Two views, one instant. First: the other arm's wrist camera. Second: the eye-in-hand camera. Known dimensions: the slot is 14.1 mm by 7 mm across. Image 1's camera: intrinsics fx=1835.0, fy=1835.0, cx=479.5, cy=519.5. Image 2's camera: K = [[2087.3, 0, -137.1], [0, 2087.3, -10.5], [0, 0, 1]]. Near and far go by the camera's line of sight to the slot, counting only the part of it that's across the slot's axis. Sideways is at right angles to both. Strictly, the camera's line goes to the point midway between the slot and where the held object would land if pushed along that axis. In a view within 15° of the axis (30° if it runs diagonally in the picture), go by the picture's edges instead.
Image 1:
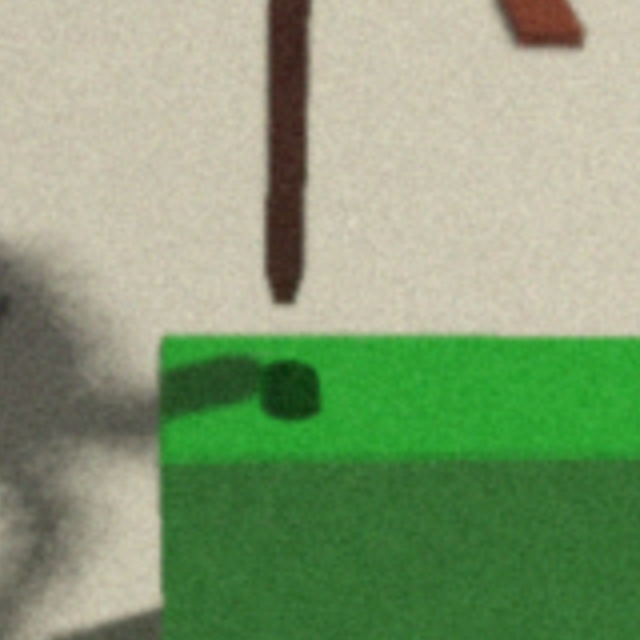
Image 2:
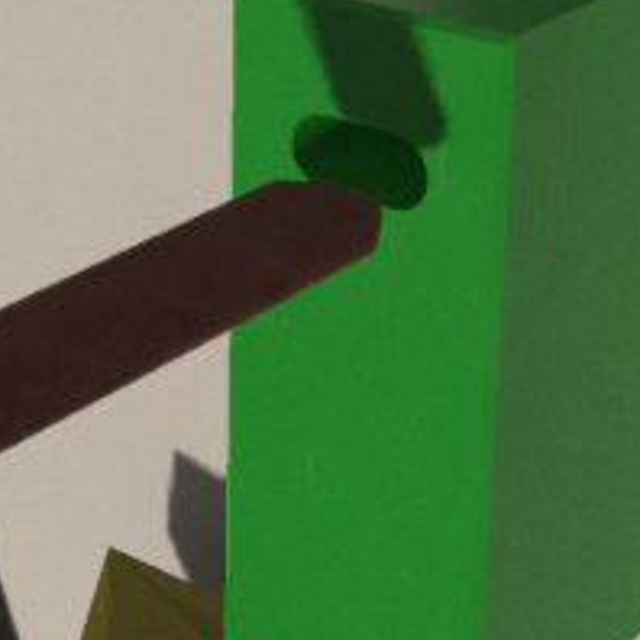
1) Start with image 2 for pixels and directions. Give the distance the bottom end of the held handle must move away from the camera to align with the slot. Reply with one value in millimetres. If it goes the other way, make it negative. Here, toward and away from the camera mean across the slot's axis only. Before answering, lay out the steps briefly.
Image 2: leading end at (347, 203), slot at (358, 161)
Image 1: leading end at (283, 292), slot at (289, 389)
Let g be the gap along the axis, d the offset away from image 2's camera, and s the offset downward in image 2
s ≈ 2.8 mm
In image 2 it looks 2.4 mm out along the axis: 0.63 g + 0.77 d - 0.01 s = 2.4
In image 1 it looks 10.8 mm out along the axis: 0.87 g - 0.37 d + 0.31 s = 10.8
Solving: g = 9.5 mm, d = -4.6 mm
Final answer: +4.6

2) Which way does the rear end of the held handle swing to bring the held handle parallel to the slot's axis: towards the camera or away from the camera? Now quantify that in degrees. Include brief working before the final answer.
Leading end at (347, 203)
30 mm back along its center line: (109, 323)
If it were straight, that would be at (109, 323)
The difference has a component of 0.0 px away from the camera
At about 9.23 px/mm, that's 0.0 / 9.23 = 0.0 mm
Its rear end leans asin(0.0 / 30) = 0° that way
Final answer: 0°

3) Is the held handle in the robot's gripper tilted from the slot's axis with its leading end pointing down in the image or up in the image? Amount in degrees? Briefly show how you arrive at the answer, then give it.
Leading end at (347, 203)
30 mm back along its center line: (109, 323)
If it were straight, that would be at (109, 323)
The difference has a component of 0.0 px down in the image
At about 13.85 px/mm, that's 0.0 / 13.85 = 0.0 mm
Its rear end leans asin(0.0 / 30) = 0° that way
Final answer: 0°

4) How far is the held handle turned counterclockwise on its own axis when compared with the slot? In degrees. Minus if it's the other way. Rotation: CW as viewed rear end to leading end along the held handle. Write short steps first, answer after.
Across its leading end, its midline runs from (346, 218) to (348, 189)
Matched to the slot, that would run from (346, 218) to (347, 189)
So it's rolled about 2° clockwise
Final answer: -2
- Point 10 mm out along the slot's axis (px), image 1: (291, 309)
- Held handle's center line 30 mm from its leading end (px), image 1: (288, 28)
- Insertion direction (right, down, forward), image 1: [-0.07, 0.84, 0.54]
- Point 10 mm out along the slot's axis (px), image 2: (289, 194)
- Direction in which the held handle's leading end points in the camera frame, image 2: [0.73, -0.23, 0.64]
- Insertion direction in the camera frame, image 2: [0.73, -0.23, 0.64]
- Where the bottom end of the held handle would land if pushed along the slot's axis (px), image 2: (411, 171)
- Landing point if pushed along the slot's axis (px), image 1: (282, 367)
